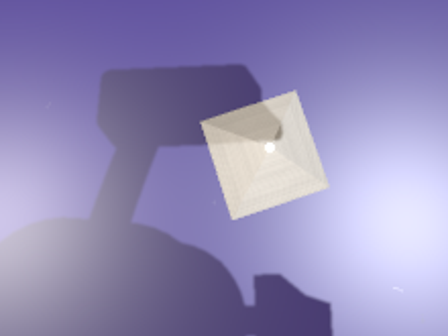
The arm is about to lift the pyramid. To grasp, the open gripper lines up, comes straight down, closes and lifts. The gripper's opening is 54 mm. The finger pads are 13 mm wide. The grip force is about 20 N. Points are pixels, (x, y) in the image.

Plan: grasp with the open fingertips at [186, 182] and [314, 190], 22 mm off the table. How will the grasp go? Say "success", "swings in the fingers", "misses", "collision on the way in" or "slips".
slips
